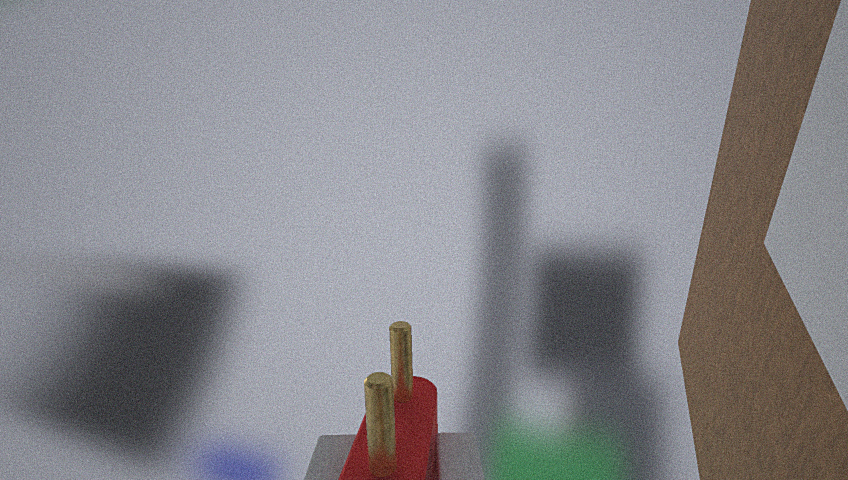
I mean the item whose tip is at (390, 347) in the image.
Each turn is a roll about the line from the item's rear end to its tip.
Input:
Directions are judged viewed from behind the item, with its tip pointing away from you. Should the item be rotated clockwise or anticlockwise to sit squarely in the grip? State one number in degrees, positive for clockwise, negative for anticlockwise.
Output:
7.9
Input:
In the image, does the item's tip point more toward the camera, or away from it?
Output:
toward
